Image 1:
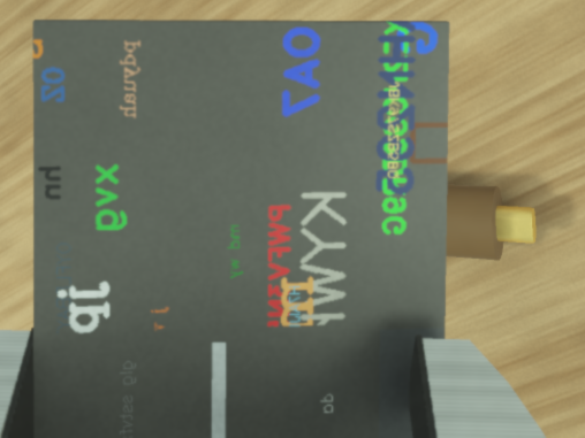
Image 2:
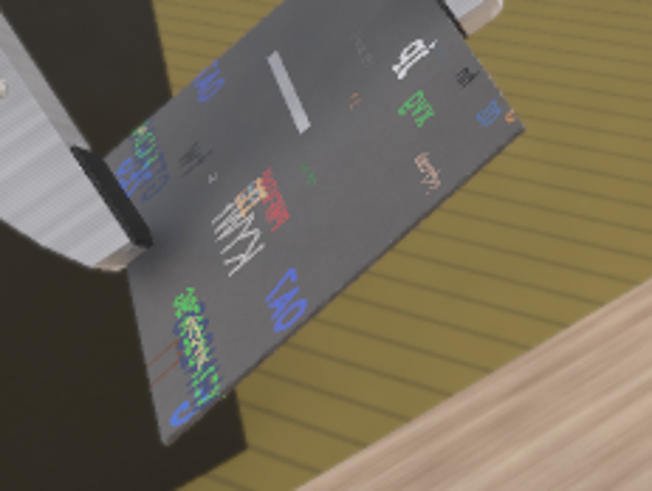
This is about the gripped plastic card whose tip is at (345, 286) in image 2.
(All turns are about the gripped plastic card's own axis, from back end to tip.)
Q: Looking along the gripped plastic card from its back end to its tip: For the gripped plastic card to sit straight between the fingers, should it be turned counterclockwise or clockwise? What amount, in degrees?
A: counterclockwise, 7.8°
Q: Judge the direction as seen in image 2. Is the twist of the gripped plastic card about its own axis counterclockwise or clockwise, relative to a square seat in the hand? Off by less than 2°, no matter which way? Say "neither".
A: counterclockwise
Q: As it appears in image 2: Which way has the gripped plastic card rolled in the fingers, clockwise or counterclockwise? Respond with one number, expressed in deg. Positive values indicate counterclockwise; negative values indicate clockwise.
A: 7.8
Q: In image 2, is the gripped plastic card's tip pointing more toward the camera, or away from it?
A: toward
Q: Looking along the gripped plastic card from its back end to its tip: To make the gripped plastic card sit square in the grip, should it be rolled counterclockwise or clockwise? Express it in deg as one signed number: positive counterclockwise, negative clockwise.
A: 7.8
